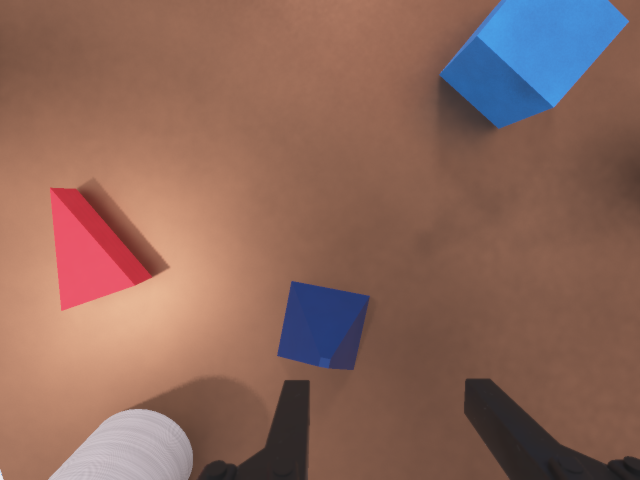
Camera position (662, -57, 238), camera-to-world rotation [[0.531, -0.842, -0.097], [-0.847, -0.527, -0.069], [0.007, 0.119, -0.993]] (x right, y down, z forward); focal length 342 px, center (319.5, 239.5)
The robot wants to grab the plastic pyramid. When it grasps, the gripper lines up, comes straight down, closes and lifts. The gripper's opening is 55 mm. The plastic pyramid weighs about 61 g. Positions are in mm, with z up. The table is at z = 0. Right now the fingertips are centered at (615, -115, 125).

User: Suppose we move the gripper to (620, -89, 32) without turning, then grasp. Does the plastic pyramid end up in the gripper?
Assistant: No.

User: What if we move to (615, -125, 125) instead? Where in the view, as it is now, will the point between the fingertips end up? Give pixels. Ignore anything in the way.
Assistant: (410, 410)
